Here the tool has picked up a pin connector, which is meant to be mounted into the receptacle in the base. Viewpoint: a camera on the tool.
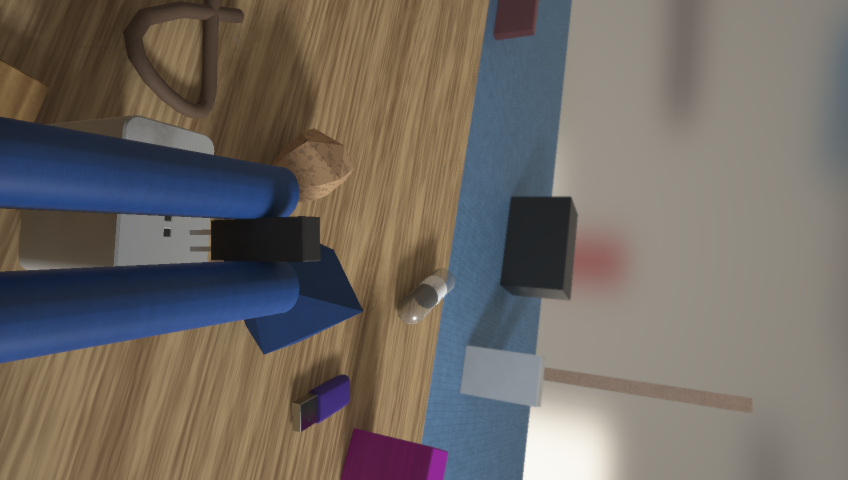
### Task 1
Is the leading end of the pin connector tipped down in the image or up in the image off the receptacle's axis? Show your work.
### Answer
Leading end at (192, 240)
30 mm back along its center line: (294, 239)
If it were straight, that would be at (305, 247)
The difference has a component of 7.7 px up in the image
At about 5.42 px/mm, that's 7.7 / 5.42 = 1.4 mm
Its back end leans asin(1.4 / 30) = 3° that way, so its leading end points down in the image
Answer: Down
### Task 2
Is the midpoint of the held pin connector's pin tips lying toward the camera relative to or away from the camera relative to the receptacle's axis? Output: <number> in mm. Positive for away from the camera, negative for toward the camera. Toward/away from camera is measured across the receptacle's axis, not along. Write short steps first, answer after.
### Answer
Leading end at (192, 240), receptacle at (168, 224)
Gap along the axis ≈ 10.3 mm
Pushed straight in, it lands at (159, 238)
Its miss has a component of 8.3 px toward the camera
Scale that way ≈ 4.04 px/mm
Offset = 8.3 / 4.04 = 2.1 mm
Answer: -2.1
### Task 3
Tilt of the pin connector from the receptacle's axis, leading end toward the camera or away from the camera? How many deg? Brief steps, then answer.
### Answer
If it were straight, the pin connector would be seen about 40° from end-on
It's seen about 34° from end-on
Its back end leans 40 - 34 = 6° toward the camera, so its leading end points away from the camera
Answer: Away, 6 degrees
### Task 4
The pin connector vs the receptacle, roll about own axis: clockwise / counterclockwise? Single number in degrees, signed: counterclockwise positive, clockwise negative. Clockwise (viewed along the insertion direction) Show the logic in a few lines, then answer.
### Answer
Across its leading end, its midline runs from (191, 230) to (192, 251)
Matched to the receptacle, that would run from (192, 230) to (191, 251)
So it's rolled about 2° counterclockwise
Answer: 2
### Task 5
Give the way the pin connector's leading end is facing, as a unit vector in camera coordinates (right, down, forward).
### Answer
[-0.86, 0.01, 0.51]
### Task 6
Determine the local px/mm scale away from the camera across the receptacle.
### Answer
4.0
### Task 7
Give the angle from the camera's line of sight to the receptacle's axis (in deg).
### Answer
37 degrees
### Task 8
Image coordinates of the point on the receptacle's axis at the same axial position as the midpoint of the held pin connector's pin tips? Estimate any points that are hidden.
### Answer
(200, 225)
